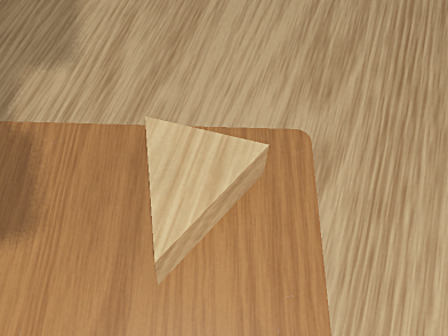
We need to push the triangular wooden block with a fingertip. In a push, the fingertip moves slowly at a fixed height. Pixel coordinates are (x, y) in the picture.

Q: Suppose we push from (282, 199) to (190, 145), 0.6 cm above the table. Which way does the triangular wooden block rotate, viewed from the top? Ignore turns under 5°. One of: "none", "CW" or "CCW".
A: CCW

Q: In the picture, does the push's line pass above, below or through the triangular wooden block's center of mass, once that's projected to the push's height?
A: Above it

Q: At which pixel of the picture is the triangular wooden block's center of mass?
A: (190, 184)

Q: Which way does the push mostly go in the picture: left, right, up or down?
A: left
